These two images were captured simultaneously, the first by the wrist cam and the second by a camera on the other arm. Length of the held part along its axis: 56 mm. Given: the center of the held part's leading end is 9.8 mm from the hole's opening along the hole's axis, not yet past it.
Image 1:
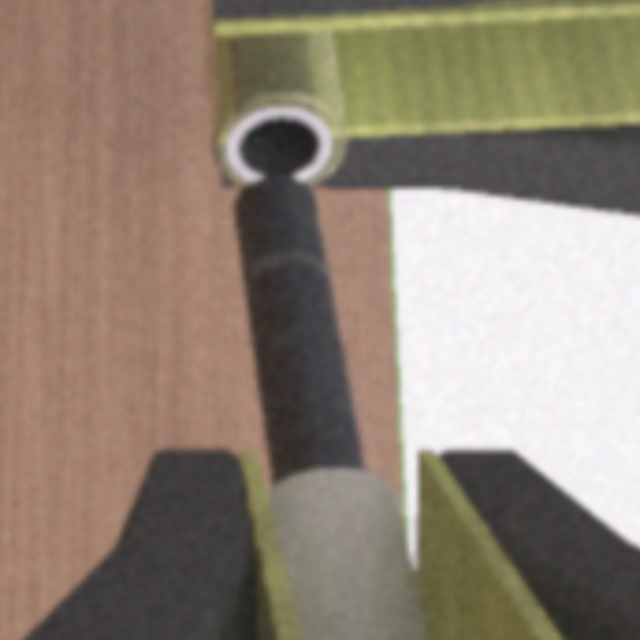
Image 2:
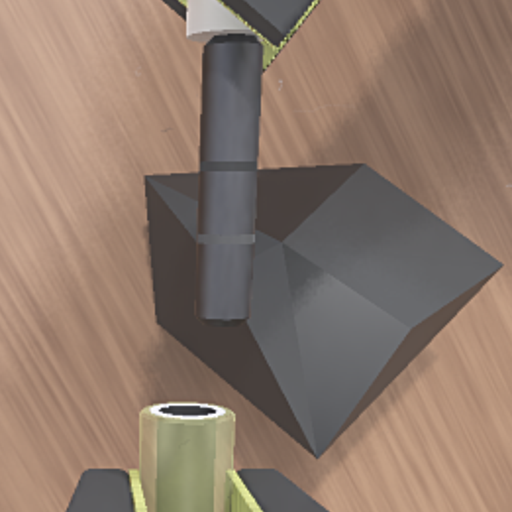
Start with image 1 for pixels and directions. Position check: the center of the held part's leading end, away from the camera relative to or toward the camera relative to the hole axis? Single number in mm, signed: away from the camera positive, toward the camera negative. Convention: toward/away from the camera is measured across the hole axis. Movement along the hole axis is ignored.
-3.9
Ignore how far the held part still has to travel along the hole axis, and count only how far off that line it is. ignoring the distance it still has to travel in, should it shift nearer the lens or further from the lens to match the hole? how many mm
further from the lens, 3.9 mm
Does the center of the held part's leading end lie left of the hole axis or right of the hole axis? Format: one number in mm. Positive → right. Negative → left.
-0.9
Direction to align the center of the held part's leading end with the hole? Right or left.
Right
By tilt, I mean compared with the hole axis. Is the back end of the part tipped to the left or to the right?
right
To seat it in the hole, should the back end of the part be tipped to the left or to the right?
left
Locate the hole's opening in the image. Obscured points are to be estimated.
(279, 147)
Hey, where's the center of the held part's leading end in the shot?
(273, 197)
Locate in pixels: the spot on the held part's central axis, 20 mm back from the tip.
(305, 397)
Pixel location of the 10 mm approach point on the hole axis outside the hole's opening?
(289, 233)
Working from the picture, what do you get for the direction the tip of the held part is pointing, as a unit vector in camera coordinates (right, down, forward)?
[-0.08, -0.74, 0.67]
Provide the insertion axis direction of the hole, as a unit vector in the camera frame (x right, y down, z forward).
[-0.04, -0.74, 0.67]
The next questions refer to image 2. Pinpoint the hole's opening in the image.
(187, 410)
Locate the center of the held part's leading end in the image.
(222, 324)
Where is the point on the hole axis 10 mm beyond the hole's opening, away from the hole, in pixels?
(189, 322)
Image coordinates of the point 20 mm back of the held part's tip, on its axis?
(229, 137)
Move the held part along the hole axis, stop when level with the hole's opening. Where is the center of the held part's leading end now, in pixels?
(219, 409)
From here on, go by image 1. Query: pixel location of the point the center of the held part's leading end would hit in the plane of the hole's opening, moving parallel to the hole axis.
(264, 112)
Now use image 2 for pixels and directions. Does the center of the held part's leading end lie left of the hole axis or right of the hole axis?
Right
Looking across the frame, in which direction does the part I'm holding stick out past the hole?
To the right.
